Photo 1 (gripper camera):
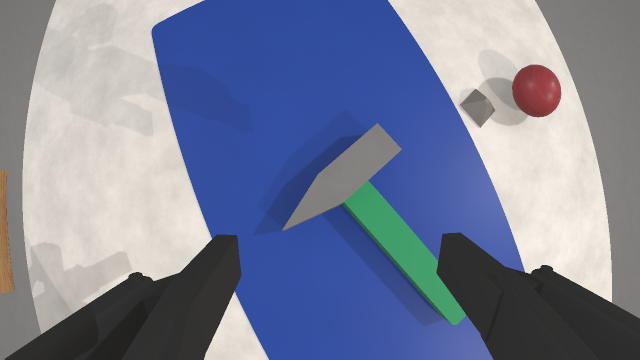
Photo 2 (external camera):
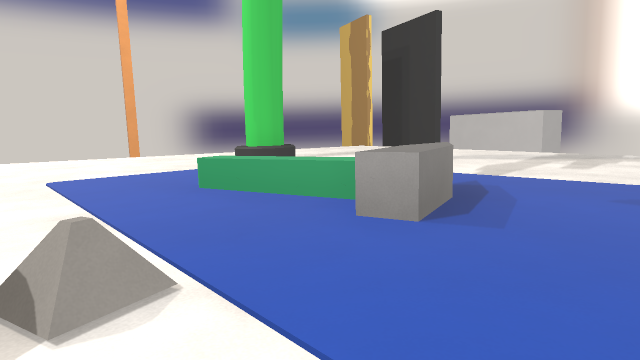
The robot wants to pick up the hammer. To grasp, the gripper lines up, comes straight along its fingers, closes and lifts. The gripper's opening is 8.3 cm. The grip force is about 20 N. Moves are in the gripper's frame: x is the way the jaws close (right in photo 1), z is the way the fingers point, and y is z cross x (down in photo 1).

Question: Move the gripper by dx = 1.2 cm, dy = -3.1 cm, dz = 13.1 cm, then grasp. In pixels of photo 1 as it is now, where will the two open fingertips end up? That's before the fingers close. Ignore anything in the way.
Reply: (292, 148) and (394, 149)

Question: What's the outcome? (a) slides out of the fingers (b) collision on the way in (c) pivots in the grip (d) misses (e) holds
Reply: b
